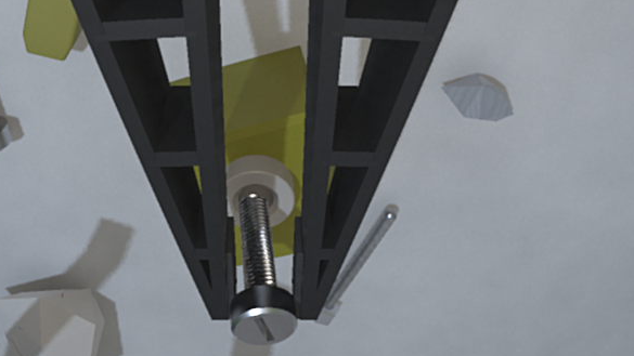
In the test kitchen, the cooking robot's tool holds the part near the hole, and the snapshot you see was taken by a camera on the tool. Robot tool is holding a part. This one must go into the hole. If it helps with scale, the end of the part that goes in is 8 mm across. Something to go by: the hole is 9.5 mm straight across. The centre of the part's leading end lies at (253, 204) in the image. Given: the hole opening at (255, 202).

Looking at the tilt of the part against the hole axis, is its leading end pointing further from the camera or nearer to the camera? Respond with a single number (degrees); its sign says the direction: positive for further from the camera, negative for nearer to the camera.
-6
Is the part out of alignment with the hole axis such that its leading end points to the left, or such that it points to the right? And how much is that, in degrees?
4° left
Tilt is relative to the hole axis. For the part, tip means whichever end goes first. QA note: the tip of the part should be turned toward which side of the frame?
Right
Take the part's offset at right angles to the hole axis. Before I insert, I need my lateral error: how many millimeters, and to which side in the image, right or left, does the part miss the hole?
1 mm, left
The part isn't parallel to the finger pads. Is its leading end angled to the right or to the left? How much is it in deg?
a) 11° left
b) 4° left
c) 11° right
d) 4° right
b
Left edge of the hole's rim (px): (238, 201)
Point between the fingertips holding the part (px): (264, 300)
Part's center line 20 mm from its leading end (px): (258, 263)
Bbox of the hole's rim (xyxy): [238, 188, 273, 215]
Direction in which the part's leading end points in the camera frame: [-0.07, -0.81, 0.58]
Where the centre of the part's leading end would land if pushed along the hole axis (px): (253, 202)
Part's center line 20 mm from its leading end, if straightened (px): (252, 257)
